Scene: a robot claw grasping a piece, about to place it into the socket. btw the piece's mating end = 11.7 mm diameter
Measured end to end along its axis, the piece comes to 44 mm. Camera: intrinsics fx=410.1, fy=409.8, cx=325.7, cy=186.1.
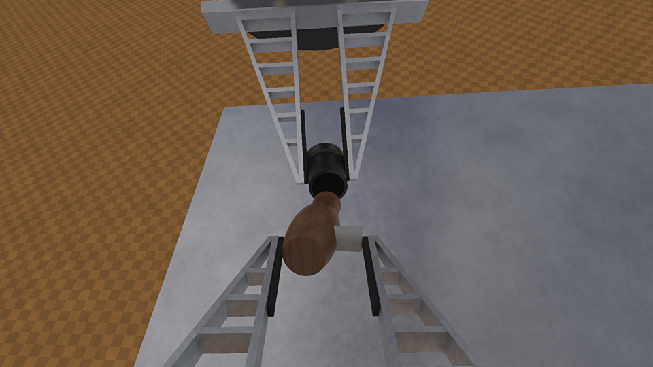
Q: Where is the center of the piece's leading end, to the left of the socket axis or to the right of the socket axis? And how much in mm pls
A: 1.4 mm left
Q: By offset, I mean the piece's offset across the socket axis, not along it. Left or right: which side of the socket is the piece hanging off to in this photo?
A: left
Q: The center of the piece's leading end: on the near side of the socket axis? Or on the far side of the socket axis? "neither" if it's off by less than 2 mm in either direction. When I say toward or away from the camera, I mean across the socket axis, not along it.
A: far side
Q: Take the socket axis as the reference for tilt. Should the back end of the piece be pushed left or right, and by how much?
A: Right, 12.0°
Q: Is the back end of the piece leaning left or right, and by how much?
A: Left, 12.0°
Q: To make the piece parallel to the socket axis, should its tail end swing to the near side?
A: no
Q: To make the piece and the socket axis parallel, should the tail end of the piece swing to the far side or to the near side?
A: far side
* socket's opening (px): x=328, y=187
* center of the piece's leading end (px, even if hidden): x=327, y=204
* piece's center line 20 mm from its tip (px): x=318, y=224
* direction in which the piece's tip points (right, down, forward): [0.17, -0.33, 0.93]
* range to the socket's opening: 17.0 cm
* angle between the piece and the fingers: 12.1°
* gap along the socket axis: 4.3 mm
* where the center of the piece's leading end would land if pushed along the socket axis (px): x=326, y=198
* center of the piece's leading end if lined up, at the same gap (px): x=328, y=192
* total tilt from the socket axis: 17.4°
